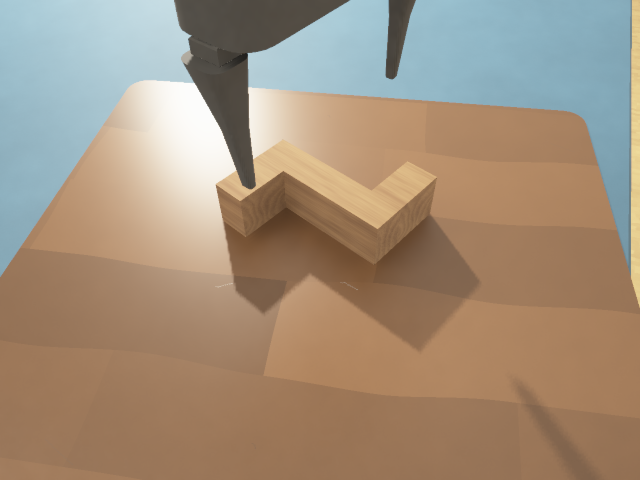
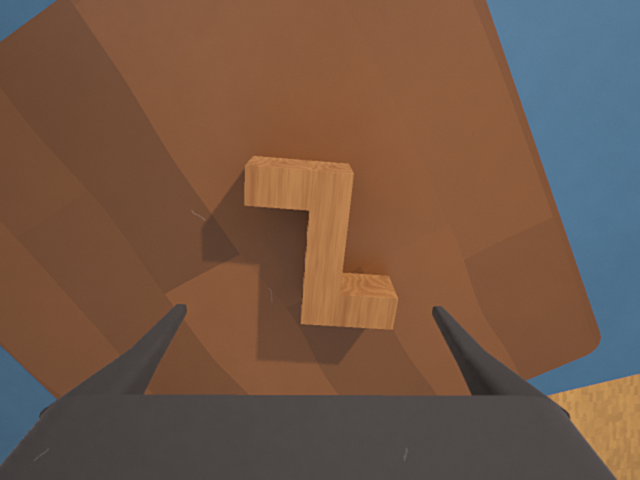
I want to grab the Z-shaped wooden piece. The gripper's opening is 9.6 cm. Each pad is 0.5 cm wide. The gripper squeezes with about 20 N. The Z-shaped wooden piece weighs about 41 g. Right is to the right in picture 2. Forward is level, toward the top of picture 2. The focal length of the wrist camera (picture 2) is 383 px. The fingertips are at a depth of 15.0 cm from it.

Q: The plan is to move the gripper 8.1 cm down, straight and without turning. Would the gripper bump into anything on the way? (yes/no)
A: yes
